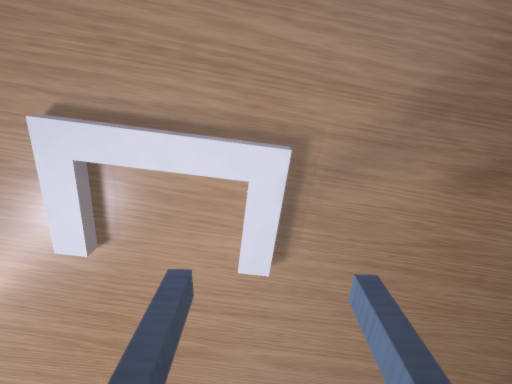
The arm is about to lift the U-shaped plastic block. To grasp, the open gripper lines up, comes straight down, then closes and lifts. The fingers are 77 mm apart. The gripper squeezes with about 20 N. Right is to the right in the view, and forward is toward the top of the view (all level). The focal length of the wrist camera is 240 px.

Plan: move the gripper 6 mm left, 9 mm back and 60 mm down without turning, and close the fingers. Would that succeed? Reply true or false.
true

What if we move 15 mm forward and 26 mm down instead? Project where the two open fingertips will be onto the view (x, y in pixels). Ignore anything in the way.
(202, 227) and (337, 231)

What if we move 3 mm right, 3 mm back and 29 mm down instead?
(210, 252) and (337, 256)
